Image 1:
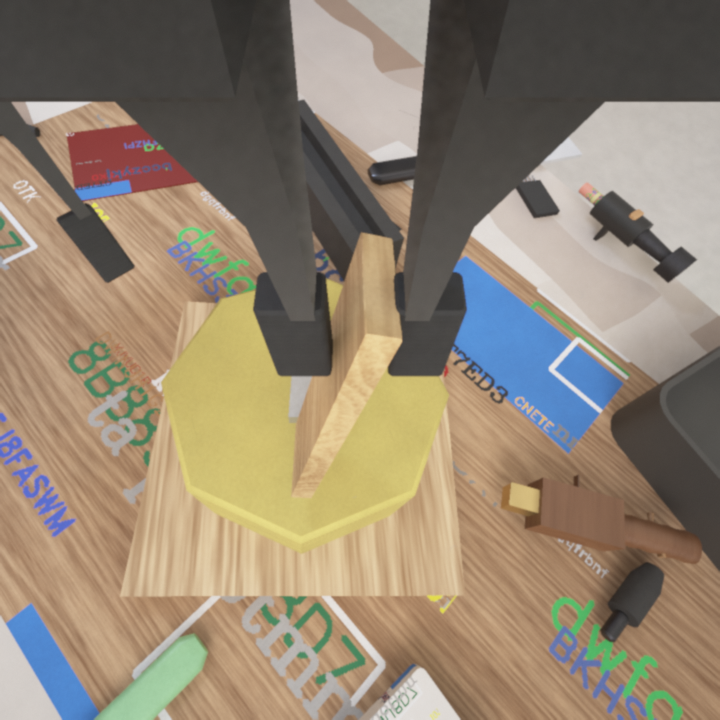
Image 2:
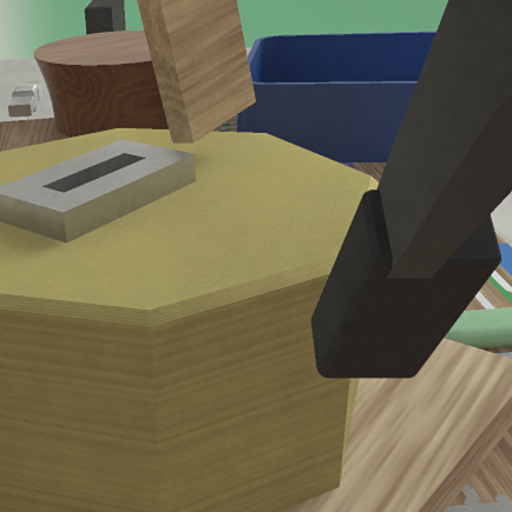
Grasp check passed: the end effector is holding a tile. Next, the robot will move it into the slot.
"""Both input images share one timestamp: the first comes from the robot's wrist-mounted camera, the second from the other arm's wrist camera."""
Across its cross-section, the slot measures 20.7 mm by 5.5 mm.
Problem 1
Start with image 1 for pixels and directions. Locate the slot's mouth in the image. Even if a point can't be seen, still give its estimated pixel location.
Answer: (321, 366)

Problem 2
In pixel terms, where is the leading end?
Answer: (303, 459)

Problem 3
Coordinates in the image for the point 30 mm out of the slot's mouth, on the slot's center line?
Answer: (326, 312)

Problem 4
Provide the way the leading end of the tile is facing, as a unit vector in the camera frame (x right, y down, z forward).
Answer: [-0.26, 0.55, 0.79]

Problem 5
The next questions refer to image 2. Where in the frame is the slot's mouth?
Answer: (95, 171)

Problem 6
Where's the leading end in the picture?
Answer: (215, 122)

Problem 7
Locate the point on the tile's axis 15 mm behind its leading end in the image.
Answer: (197, 42)

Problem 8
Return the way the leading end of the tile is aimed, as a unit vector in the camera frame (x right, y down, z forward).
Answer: [0.27, 0.83, 0.50]

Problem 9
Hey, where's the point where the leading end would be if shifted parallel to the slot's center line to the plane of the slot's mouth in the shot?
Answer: (215, 131)

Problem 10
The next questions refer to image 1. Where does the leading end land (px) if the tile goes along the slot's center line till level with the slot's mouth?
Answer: (303, 461)

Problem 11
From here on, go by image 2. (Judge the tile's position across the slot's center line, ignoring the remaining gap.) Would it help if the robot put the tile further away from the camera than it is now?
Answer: No

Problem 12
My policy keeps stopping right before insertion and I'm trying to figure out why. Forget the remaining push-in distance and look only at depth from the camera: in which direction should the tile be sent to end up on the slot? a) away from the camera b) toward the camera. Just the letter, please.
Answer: b

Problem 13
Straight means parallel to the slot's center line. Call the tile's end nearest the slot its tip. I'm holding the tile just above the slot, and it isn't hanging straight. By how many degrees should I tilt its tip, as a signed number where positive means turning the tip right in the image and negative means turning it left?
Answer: -12°

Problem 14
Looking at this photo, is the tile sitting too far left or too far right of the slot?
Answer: It's sitting too far right.

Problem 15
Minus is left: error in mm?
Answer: 22.1 mm
